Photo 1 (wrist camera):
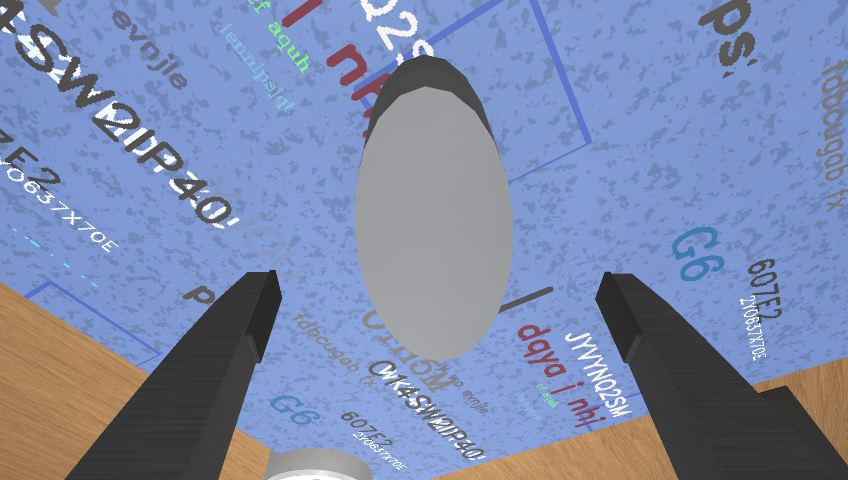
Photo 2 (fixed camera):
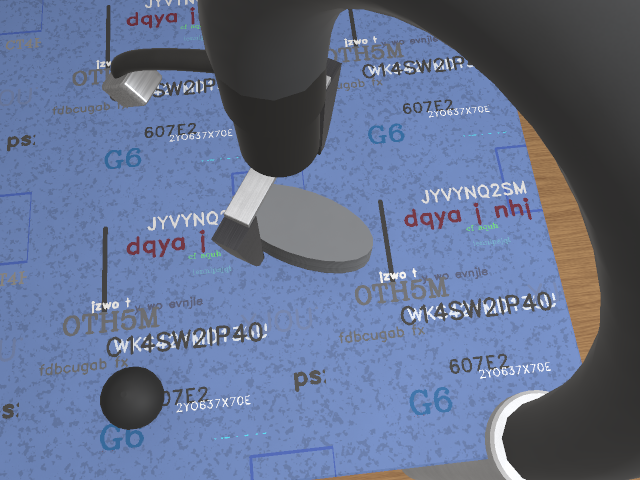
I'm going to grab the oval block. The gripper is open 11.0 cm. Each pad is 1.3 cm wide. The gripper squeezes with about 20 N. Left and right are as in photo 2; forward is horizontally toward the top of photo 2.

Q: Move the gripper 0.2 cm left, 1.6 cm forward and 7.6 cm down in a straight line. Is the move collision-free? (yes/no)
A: no
